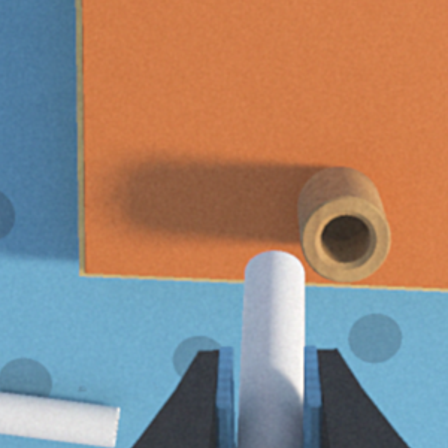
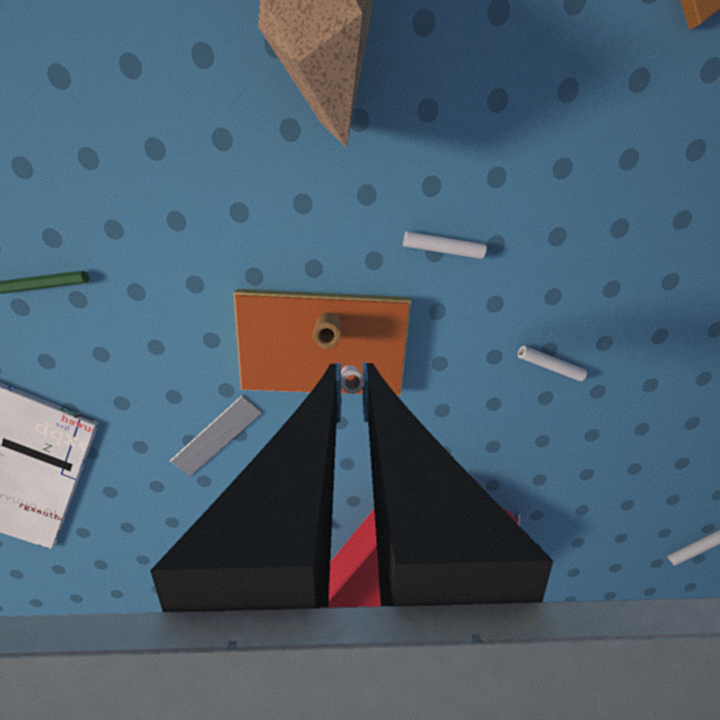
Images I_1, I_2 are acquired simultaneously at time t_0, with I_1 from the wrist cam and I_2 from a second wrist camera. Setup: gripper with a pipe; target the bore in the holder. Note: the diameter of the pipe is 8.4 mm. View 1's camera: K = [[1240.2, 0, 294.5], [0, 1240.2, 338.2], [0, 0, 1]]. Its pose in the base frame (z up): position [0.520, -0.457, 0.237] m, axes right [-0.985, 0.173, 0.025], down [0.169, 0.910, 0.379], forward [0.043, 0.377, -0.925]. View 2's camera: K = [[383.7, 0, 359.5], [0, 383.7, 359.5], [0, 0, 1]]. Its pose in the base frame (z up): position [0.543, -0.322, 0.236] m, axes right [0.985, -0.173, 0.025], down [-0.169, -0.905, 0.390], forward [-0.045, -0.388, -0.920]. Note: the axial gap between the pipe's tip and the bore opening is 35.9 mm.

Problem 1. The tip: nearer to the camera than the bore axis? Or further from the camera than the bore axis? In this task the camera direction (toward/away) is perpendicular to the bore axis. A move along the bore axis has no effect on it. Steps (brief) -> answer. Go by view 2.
View 2: tip at (349, 373), bore at (326, 336)
View 1: tip at (274, 273), bore at (345, 240)
Let g be the gap along the axis, d the offset away from view 2's camera, and s the offset to the right in view 2
s ≈ 13.2 mm
In view 2 it looks 16.1 mm out along the axis: 0.34 g + 0.94 d - 0.09 s = 16.1
In view 1 it looks 2.5 mm out along the axis: 0.31 g - 0.91 d - 0.28 s = 2.5
Solving: g = 35.9 mm, d = 5.4 mm
=> Further
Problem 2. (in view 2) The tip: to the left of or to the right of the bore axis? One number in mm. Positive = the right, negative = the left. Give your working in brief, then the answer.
Tip at (349, 373), bore at (326, 336)
Gap along the axis ≈ 35.9 mm
Pushed straight in, it lands at (349, 347)
Its miss has a component of 23.5 px to the right
Scale that way ≈ 1.78 px/mm
Offset = 23.5 / 1.78 = 13.2 mm
=> +13.2
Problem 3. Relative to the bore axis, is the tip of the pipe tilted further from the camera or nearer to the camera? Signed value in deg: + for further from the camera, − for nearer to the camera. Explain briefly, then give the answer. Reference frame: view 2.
If it were straight, the pipe would be seen about 25° from end-on
It's seen about 4° from end-on
Its tail end leans 25 - 4 = 21° nearer to the camera, so its tip points further from the camera
=> +21
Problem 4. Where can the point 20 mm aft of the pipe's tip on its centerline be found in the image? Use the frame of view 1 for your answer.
(272, 373)
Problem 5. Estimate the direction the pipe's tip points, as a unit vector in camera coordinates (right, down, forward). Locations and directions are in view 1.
[0.00, -0.69, 0.72]
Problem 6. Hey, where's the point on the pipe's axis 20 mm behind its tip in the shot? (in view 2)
(350, 376)
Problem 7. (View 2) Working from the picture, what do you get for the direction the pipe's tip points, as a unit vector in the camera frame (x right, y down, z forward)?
[-0.05, -0.03, 1.00]
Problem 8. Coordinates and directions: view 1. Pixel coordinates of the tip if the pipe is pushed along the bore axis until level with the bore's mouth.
(272, 203)
